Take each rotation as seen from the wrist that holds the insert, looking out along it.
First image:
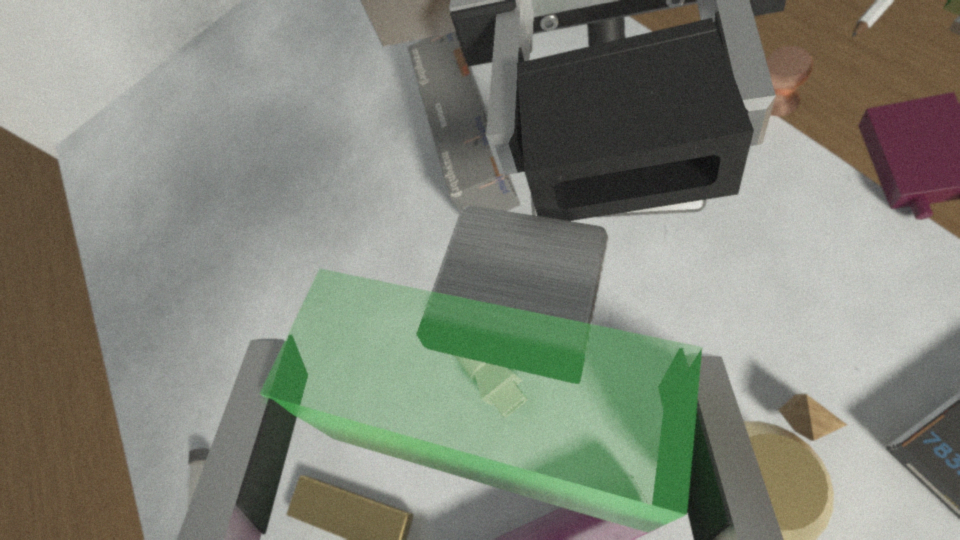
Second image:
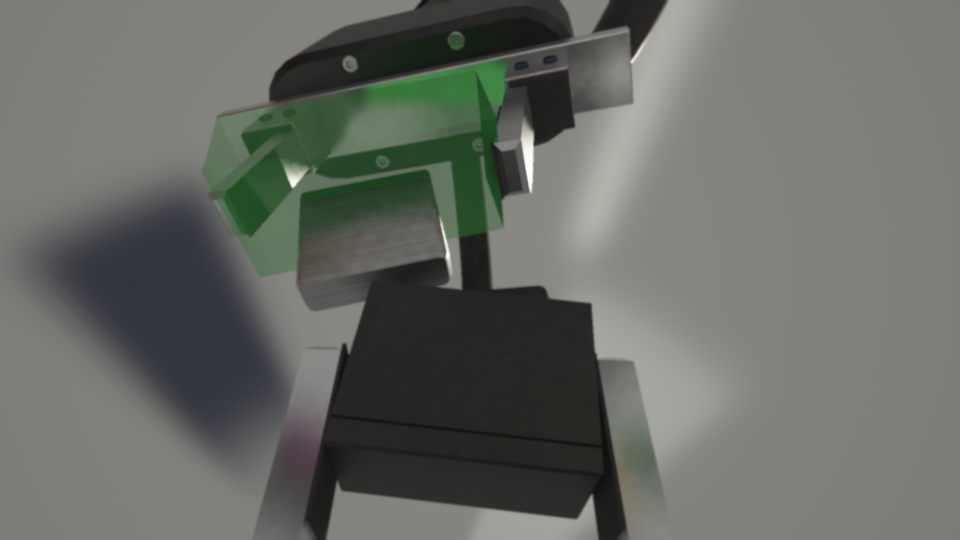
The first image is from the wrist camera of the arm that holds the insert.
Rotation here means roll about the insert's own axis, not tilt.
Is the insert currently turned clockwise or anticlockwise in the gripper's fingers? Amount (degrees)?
9° anticlockwise
